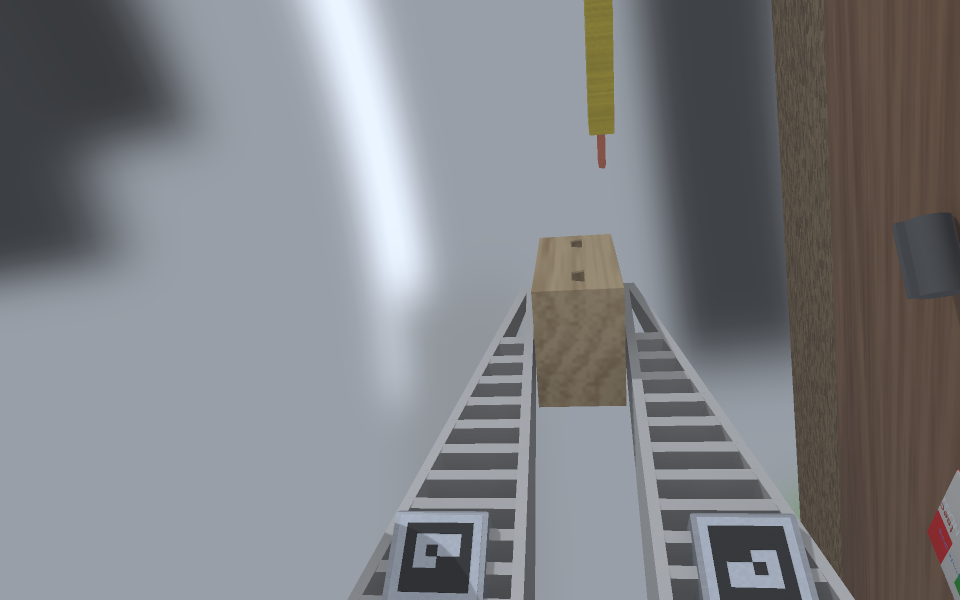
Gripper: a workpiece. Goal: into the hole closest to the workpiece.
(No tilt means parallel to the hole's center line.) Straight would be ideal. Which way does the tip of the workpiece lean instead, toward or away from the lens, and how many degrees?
Away from the lens, 8°

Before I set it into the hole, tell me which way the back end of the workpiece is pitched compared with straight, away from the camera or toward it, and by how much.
Toward the camera by 8°

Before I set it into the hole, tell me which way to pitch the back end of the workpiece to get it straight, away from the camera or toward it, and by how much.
Away from the camera by 8°

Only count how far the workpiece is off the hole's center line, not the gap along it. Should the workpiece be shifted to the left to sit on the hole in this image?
Yes

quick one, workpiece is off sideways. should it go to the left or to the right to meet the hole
to the left

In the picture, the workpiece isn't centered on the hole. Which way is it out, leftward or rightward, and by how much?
Rightward, 7.3 mm
